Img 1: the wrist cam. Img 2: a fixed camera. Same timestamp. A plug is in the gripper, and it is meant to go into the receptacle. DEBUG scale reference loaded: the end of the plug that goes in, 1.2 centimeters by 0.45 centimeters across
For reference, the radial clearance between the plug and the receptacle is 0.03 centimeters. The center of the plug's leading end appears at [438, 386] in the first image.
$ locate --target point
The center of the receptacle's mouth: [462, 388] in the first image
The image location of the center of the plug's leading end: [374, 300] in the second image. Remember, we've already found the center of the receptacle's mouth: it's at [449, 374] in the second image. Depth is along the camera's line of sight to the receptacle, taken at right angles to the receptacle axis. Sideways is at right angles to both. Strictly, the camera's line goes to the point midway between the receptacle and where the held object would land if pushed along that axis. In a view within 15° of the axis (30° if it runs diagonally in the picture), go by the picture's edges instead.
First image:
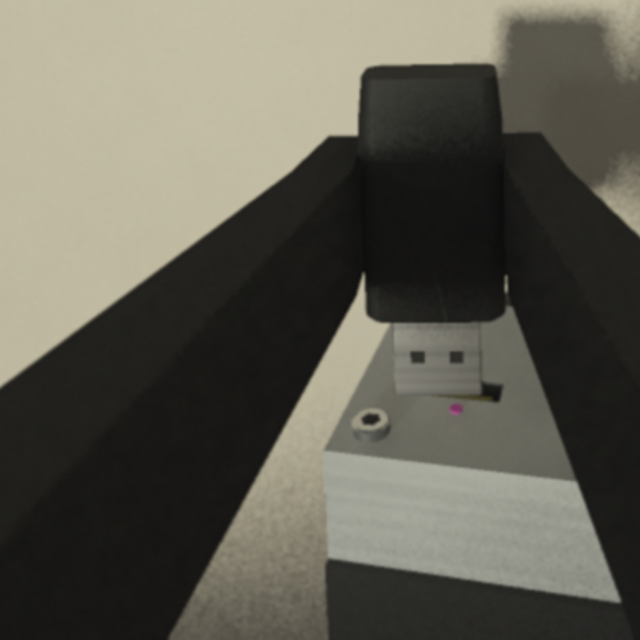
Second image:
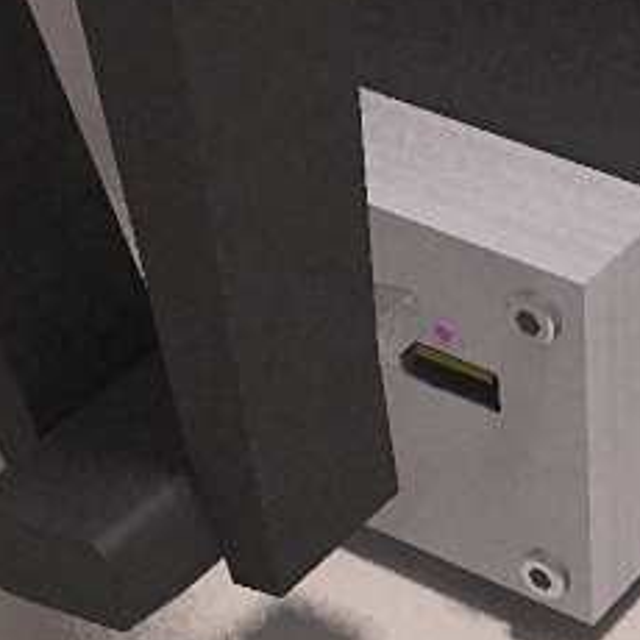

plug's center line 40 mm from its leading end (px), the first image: [430, 106]
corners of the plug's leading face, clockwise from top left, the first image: [397, 376], [481, 376], [482, 396], [394, 396]
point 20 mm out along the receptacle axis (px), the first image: [459, 270]
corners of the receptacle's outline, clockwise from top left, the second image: [397, 333], [498, 374], [500, 414], [401, 374]
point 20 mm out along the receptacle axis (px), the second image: [328, 480]
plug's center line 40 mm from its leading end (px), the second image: [85, 536]
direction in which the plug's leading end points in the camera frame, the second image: [0.54, -0.60, 0.59]
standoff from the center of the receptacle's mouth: 10.6 mm
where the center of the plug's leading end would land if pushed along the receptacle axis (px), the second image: [440, 246]
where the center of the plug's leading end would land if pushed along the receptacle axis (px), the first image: [441, 455]
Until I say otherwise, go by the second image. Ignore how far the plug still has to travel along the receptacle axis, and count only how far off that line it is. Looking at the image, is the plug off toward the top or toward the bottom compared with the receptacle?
It's off toward the top of the image.
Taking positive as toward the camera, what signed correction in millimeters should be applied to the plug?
-11.9 mm
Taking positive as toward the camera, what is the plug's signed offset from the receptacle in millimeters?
+11.9 mm
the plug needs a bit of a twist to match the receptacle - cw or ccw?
cw
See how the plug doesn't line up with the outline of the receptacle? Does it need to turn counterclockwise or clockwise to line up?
clockwise
